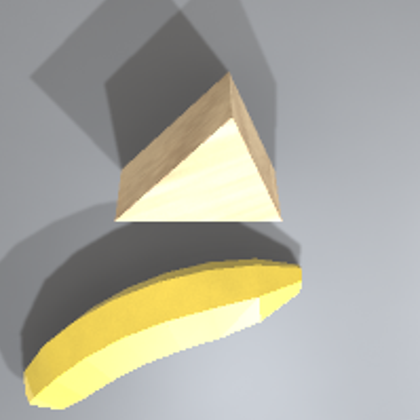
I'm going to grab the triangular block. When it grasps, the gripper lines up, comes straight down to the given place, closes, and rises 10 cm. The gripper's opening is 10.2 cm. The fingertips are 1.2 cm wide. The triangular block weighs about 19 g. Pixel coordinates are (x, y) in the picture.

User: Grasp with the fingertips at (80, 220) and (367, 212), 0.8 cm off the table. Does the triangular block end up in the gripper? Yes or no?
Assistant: No
